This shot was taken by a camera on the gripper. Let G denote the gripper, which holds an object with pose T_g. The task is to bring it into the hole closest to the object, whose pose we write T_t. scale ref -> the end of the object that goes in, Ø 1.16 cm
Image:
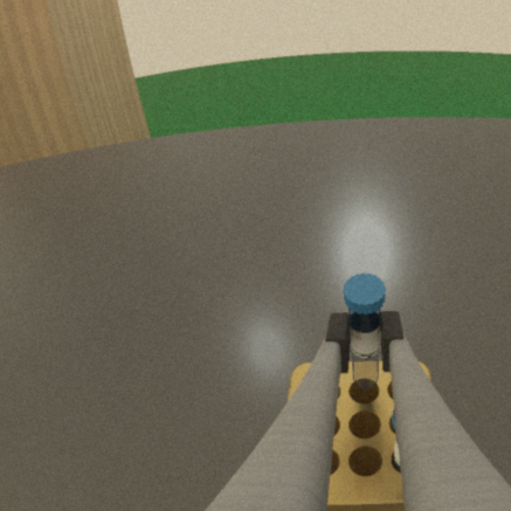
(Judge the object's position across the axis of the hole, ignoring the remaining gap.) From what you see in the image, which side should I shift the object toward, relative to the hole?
The left

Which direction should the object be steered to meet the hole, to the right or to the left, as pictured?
It should be steered to the left.

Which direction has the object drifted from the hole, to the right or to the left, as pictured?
It has drifted to the right.

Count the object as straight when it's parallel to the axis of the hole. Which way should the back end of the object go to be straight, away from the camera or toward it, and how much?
Away from the camera, 5 degrees.
